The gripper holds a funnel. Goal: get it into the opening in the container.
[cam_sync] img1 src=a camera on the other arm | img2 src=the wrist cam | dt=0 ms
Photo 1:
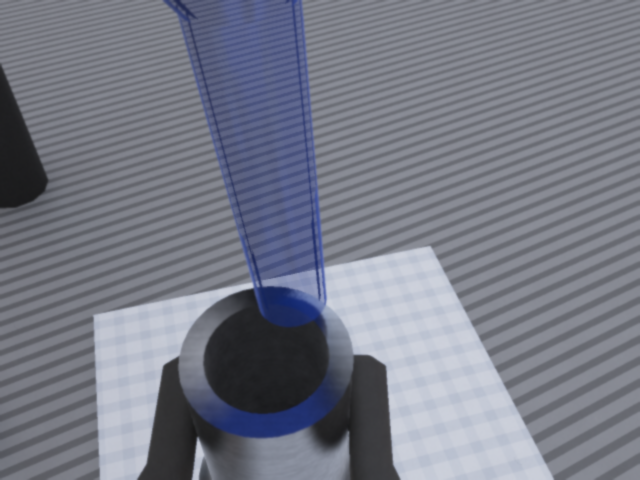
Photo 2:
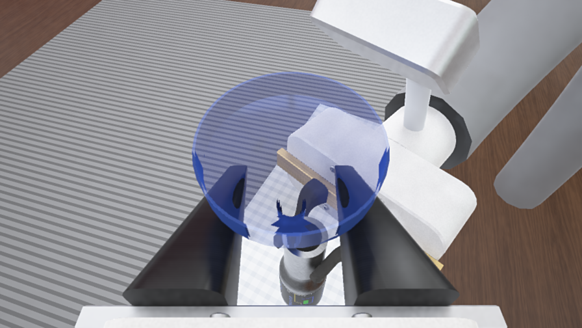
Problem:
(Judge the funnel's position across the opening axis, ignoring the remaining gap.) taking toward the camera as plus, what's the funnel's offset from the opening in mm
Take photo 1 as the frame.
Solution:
-6.9 mm
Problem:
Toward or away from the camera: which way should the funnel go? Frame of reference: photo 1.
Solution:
Toward the camera
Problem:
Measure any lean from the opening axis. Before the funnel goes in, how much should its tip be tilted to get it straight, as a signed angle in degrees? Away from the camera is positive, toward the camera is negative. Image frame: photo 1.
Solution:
+6°
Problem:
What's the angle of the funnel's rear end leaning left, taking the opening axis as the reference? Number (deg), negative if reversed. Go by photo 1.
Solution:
5
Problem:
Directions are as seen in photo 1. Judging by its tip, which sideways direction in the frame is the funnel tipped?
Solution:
Right
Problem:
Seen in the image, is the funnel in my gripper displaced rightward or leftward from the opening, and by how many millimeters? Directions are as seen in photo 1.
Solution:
Rightward, 4.3 mm
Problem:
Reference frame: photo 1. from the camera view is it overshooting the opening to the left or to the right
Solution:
to the right
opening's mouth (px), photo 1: [266, 355]
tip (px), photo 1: [292, 300]
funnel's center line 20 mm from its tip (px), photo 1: [273, 190]
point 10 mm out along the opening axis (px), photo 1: [261, 314]
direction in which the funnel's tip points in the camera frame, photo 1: [0.09, 0.73, 0.68]
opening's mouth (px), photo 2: [305, 236]
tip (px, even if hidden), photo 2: [291, 238]
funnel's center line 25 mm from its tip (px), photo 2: [291, 221]
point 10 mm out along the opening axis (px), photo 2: [306, 227]
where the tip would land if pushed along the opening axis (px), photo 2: [291, 241]
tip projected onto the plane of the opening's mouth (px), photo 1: [293, 311]
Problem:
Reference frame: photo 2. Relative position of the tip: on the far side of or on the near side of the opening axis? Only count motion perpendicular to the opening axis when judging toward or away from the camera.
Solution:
near side
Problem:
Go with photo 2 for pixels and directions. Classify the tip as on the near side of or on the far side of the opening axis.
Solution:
near side
